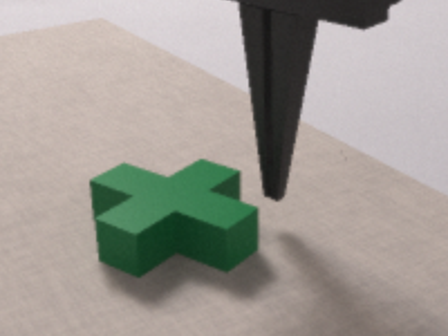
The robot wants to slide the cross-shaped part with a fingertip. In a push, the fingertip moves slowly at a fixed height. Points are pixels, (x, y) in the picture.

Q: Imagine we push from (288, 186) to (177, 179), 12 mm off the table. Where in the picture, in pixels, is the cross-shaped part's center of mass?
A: (172, 214)

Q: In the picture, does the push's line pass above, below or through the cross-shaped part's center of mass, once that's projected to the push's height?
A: Above it

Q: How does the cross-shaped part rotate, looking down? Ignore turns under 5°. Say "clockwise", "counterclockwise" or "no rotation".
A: counterclockwise
